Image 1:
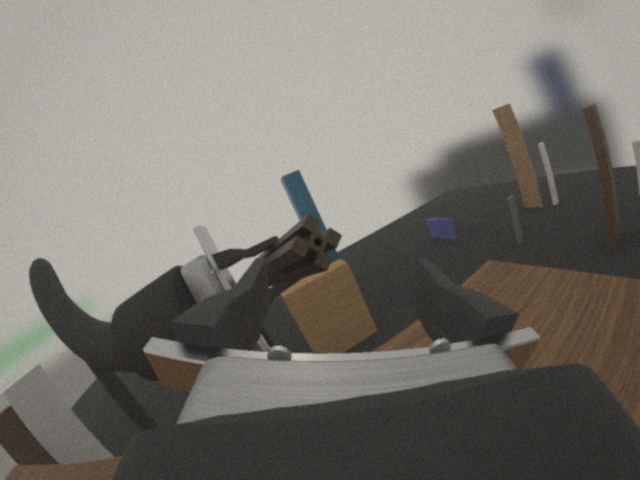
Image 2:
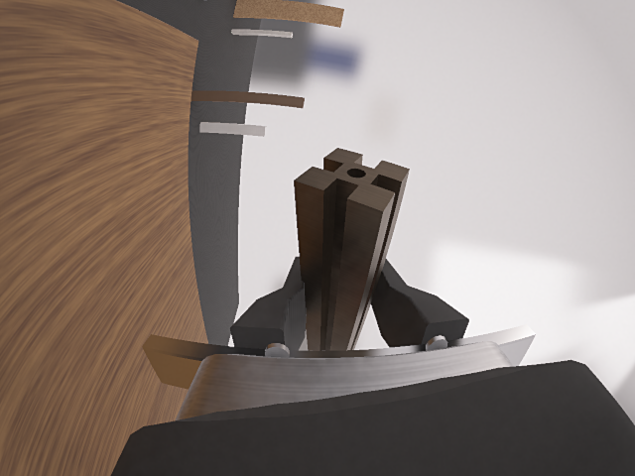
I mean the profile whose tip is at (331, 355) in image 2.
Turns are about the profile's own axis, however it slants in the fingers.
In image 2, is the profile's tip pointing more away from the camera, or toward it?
Away
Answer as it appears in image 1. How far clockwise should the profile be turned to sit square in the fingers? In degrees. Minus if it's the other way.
32
